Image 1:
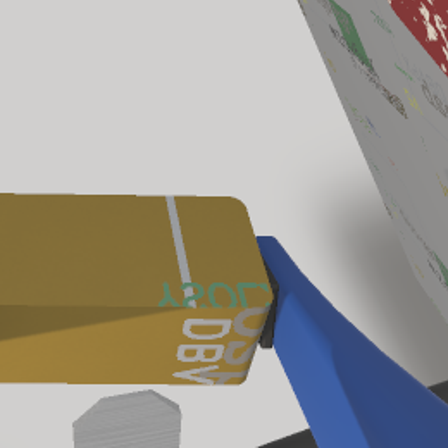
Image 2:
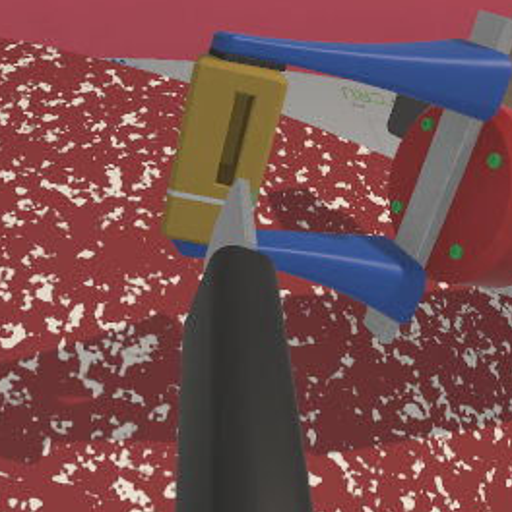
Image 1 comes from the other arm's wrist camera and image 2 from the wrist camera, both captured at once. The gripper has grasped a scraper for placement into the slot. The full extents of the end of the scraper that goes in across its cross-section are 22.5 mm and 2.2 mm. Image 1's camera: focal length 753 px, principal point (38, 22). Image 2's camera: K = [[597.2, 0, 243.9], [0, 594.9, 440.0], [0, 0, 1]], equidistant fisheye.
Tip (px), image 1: (127, 396)
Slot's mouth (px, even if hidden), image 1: (73, 339)
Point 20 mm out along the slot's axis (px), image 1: (67, 397)
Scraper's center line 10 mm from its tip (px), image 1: (127, 424)
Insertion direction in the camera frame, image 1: [0.03, -0.82, -0.57]
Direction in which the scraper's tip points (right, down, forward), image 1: [-0.06, -0.85, -0.53]
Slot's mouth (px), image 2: (233, 141)
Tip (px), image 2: (224, 207)
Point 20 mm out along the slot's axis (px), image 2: (234, 161)
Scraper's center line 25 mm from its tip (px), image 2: (226, 261)
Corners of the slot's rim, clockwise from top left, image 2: (236, 93), (254, 97), (231, 187), (214, 183)
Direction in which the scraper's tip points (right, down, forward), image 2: [-0.04, -0.74, 0.67]
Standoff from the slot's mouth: 18.6 mm
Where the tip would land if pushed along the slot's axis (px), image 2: (225, 184)
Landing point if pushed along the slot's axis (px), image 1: (136, 342)

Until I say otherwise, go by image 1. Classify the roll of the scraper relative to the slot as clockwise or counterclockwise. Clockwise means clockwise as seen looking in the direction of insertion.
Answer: Clockwise

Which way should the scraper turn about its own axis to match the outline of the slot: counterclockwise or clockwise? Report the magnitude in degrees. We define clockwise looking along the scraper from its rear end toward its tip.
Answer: 8° counterclockwise

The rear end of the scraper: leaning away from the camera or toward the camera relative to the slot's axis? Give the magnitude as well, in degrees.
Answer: 2° toward

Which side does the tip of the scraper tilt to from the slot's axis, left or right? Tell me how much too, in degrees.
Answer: 6° left

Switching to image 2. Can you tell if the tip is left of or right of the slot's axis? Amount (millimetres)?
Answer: 1.9 mm left

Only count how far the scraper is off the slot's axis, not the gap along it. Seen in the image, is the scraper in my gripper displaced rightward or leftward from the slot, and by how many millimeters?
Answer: Leftward, 1.9 mm
